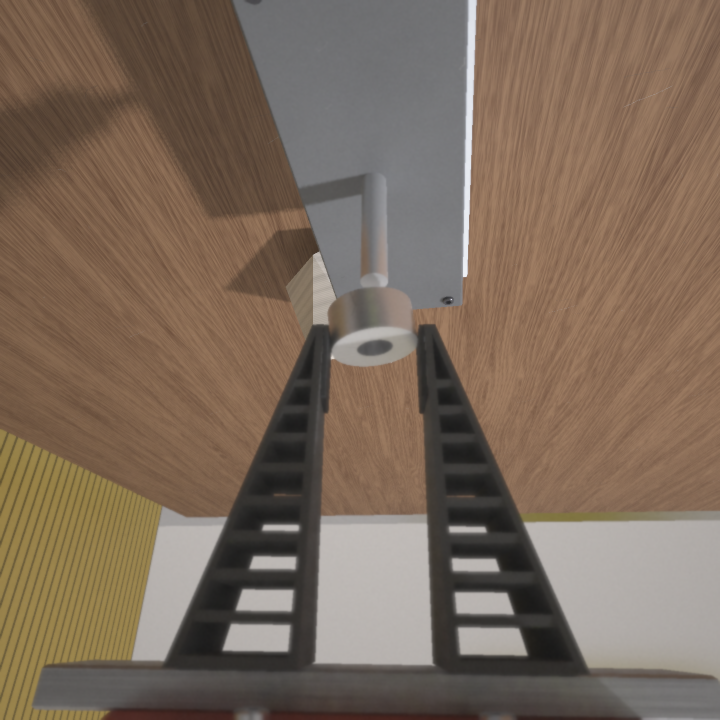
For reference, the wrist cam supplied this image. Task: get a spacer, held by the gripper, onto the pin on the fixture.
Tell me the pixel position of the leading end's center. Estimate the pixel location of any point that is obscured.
(369, 309)
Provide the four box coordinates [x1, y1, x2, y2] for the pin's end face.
[360, 273, 387, 290]
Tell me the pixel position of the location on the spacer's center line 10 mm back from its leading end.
(374, 345)
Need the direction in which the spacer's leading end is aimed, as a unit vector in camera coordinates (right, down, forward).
[-0.12, -0.90, 0.41]
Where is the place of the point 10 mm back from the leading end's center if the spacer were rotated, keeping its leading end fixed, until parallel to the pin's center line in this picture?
(369, 344)
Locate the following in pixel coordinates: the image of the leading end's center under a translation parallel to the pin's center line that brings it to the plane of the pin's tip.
(369, 281)
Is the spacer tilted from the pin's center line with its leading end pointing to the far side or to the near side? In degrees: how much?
4.3° to the near side
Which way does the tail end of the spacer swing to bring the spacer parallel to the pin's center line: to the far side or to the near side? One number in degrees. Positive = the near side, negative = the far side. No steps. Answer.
4.3
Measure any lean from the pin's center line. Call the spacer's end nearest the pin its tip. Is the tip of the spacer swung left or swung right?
It's swung left.
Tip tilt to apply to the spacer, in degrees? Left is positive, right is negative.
-7.6°
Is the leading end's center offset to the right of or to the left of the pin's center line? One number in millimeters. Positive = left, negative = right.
1.2
